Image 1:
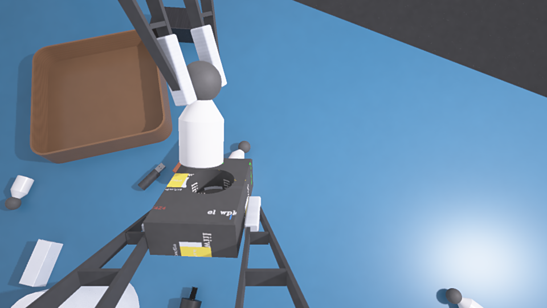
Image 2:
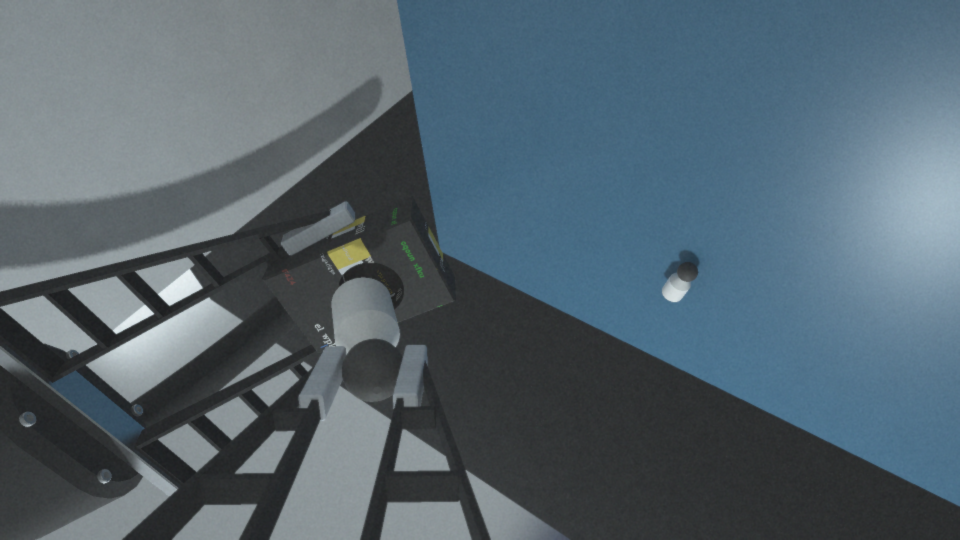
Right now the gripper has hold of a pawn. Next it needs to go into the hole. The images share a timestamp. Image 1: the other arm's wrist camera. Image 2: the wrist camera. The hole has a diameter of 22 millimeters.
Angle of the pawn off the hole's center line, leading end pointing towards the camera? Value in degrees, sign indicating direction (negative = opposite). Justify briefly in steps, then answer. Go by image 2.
Leading end at (361, 302)
30 mm back along its center line: (371, 359)
If it were straight, that would be at (350, 363)
The difference has a component of 6.4 px nearer to the camera
At about 2.75 px/mm, that's 6.4 / 2.75 = 2.3 mm
Its tail end leans asin(2.3 / 30) = 4° that way, so its leading end points further from the camera
So: -4
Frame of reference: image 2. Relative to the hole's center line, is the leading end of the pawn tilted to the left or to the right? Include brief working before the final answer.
Leading end at (361, 302)
30 mm back along its center line: (371, 359)
If it were straight, that would be at (350, 363)
The difference has a component of 20.4 px to the right
At about 3.64 px/mm, that's 20.4 / 3.64 = 5.6 mm
Its tail end leans asin(5.6 / 30) = 11° that way, so its leading end points to the left
So: Left
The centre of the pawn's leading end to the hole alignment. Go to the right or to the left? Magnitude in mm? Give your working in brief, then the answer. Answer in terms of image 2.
Leading end at (361, 302), hole at (371, 290)
Gap along the axis ≈ 10.2 mm
Pushed straight in, it lands at (364, 285)
Its miss has a component of 7.6 px to the left
Scale that way ≈ 3.0 px/mm
Offset = 7.6 / 3.0 = 2.5 mm
So: 2.5 mm right
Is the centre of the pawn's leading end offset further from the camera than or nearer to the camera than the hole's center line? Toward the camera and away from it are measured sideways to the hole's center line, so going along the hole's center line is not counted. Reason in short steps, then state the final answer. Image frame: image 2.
Image 2: leading end at (361, 302), hole at (371, 290)
Image 1: leading end at (201, 162), hole at (210, 180)
Let g be the gap along the axis, d the offset away from image 2's camera, and s the offset to the right in image 2
s ≈ -2.5 mm
In image 2 it looks 4.4 mm out along the axis: 0.56 g + 0.83 d + 0.01 s = 4.4
In image 1 it looks 8.6 mm out along the axis: 0.87 g - 0.39 d + 0.3 s = 8.6
Solving: g = 10.1 mm, d = -1.5 mm
So: Nearer
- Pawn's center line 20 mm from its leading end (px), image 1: (201, 117)
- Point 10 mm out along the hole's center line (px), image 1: (208, 161)
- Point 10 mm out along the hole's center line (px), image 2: (368, 307)
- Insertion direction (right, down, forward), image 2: [-0.07, -0.53, 0.85]
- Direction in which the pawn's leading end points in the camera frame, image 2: [-0.27, -0.48, 0.84]
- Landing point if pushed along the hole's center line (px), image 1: (203, 181)
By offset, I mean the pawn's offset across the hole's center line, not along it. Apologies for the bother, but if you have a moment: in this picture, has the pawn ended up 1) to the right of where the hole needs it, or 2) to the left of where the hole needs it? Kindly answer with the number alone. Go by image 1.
2
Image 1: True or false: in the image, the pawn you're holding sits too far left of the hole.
True
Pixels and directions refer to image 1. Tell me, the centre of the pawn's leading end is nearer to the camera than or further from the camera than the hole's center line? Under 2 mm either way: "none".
none
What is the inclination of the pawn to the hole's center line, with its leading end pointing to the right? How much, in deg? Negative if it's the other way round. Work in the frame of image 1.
-6
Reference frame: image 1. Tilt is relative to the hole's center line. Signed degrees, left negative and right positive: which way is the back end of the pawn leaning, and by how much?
+6°
